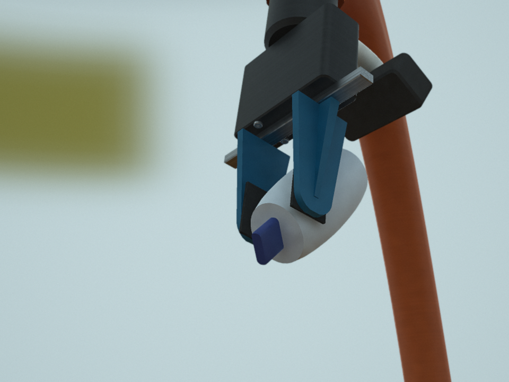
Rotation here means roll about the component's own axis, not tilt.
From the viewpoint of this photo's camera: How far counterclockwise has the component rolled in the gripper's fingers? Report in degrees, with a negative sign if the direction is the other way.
-28
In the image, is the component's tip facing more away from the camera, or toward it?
toward
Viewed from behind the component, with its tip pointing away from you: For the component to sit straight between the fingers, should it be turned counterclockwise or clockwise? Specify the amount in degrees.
clockwise, 28°
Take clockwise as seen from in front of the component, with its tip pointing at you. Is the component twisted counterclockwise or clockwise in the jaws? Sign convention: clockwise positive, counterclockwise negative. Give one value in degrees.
28
